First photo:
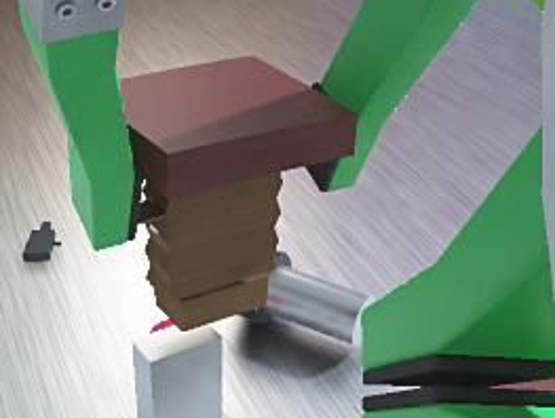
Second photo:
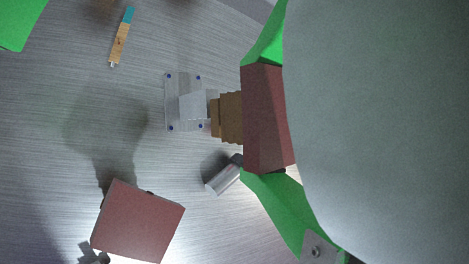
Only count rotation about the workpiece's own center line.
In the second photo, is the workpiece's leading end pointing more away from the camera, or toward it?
Away
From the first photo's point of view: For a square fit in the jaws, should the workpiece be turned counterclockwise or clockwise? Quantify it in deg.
Clockwise, 5°
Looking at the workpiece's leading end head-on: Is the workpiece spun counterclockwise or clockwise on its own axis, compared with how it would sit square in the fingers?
Clockwise
